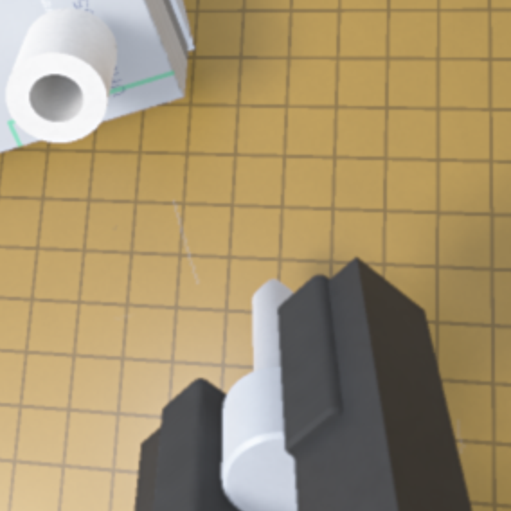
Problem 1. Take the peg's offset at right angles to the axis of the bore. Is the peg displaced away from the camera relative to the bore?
Yes

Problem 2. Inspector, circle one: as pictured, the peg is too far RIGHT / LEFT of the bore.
Right

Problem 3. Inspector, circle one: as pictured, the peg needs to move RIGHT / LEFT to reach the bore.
Left

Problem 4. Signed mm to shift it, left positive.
34.2 mm
